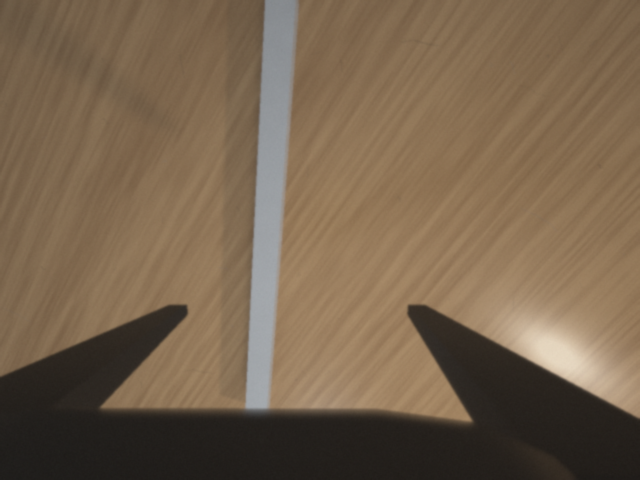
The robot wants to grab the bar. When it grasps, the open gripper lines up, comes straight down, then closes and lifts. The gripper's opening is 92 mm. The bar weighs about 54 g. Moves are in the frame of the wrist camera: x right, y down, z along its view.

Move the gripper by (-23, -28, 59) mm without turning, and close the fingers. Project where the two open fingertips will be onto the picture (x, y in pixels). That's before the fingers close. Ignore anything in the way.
(200, 241) and (339, 241)

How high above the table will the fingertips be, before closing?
9 mm

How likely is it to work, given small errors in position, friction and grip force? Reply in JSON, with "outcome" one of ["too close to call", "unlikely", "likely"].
{"outcome": "likely"}
